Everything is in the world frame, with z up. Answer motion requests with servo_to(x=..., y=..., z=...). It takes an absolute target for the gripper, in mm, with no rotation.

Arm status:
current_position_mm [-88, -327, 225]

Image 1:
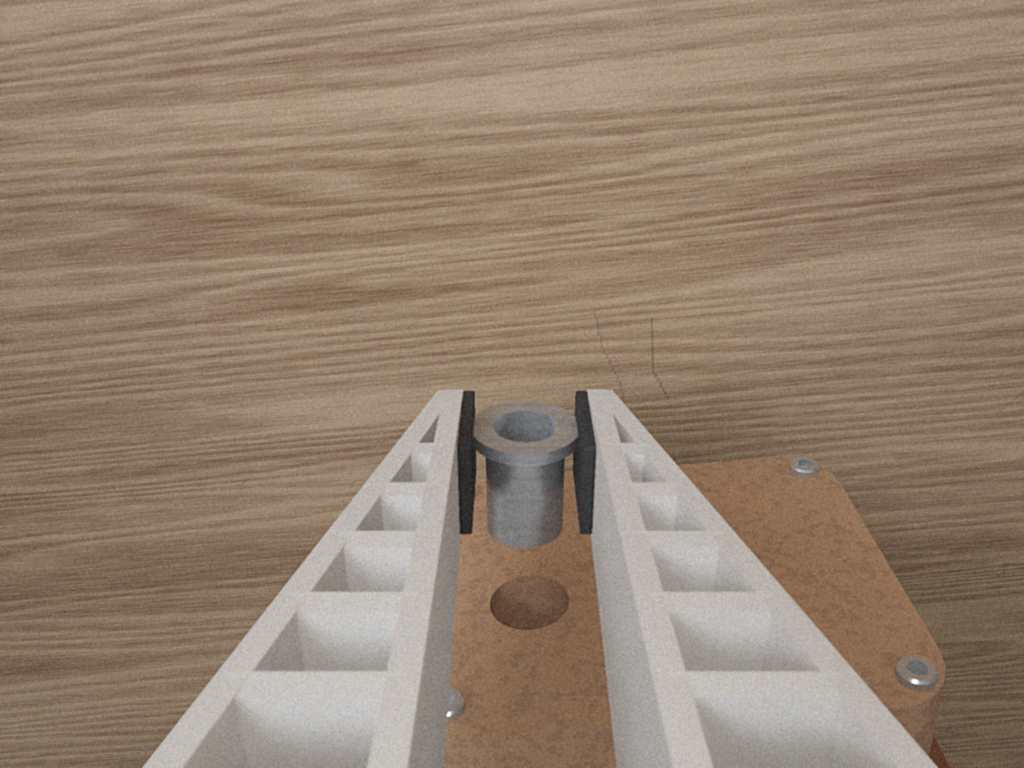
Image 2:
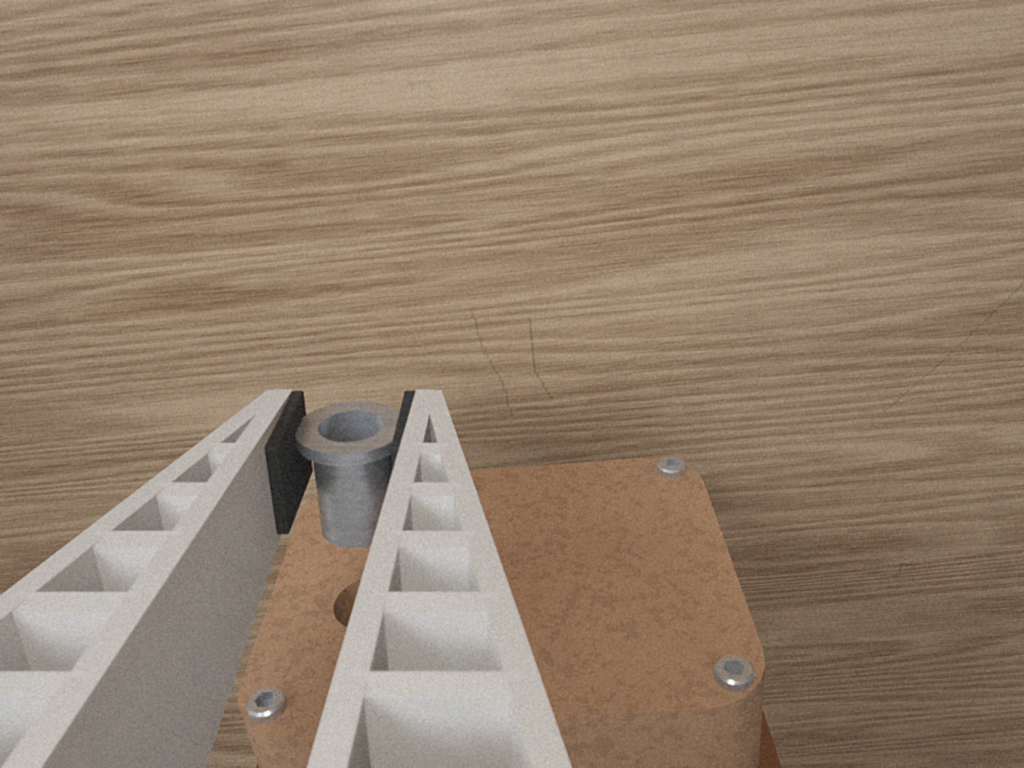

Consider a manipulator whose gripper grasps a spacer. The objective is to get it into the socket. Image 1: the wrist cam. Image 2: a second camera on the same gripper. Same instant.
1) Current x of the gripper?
-88 mm
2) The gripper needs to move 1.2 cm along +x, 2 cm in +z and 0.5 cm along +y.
servo_to(x=-76, y=-322, z=245)
